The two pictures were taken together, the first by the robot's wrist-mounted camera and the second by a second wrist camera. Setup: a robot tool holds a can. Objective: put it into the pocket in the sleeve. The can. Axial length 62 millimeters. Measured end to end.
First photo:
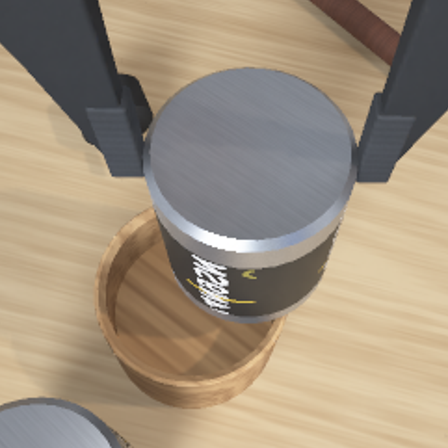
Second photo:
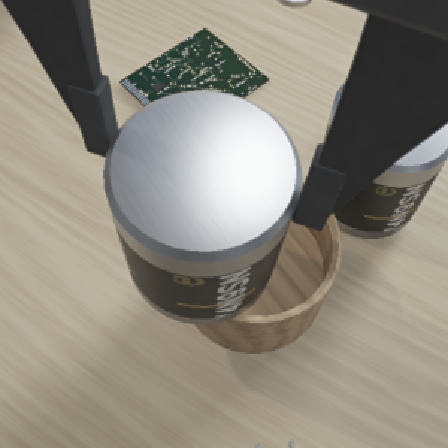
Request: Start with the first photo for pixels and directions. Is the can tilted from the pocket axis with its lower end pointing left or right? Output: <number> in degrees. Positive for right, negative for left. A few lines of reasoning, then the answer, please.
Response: Lower end at [249, 246]
50 mm back along its center line: [250, 172]
If it were straight, that would be at [261, 172]
The difference has a component of 10.8 px left
At about 3.9 px/mm, that's 10.8 / 3.9 = 2.8 mm
Its back end leans asin(2.8 / 50) = 3° that way, so its lower end points right
Final answer: +3
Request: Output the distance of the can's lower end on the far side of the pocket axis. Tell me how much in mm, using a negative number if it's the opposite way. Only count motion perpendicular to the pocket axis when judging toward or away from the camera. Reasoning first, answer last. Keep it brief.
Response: The first photo: lower end at [249, 246], pocket at [194, 283]
The second photo: lower end at [201, 255], pocket at [257, 241]
Let g be the gap along the axis, d the offset away from the first photo's camera, and s the offset to the right in the first photo
s ≈ 16.7 mm
In the first photo it looks 10.7 mm out along the axis: 0.32 g + 0.94 d - 0.13 s = 10.7
In the second photo it looks -7.4 mm out along the axis: 0.42 g - 0.88 d + 0.22 s = -7.4
Solving: g = 1.4 mm, d = 13.2 mm
Final answer: +13.2
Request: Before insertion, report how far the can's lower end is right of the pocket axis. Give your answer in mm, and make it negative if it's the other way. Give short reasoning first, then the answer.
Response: Lower end at [249, 246], pocket at [194, 283]
Gap along the axis ≈ 1.5 mm
Pushed straight in, it lands at [248, 248]
Its miss has a component of 51.7 px right
Scale that way ≈ 3.09 px/mm
Offset = 51.7 / 3.09 = 16.7 mm
Final answer: +16.7
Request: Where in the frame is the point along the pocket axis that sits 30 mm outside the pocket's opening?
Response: [192, 248]
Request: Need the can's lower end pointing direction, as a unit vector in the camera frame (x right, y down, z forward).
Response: [-0.04, 0.50, 0.87]
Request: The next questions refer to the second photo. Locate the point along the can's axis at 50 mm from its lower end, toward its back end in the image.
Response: [202, 187]
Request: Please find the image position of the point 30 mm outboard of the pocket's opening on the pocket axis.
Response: [262, 201]
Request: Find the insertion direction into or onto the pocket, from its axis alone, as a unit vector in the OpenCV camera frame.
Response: [0.01, 0.51, 0.86]
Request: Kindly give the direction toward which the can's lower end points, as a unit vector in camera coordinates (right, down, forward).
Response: [-0.04, 0.50, 0.87]
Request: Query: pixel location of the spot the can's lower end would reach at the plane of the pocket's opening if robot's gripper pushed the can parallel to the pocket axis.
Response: [201, 257]
